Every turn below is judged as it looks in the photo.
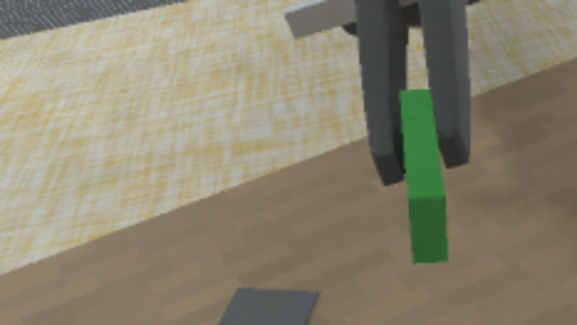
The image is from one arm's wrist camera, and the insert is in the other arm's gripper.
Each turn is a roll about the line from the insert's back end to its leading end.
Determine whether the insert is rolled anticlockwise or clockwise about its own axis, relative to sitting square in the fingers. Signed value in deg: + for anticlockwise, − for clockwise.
-14

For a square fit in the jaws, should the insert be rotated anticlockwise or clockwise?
Anticlockwise
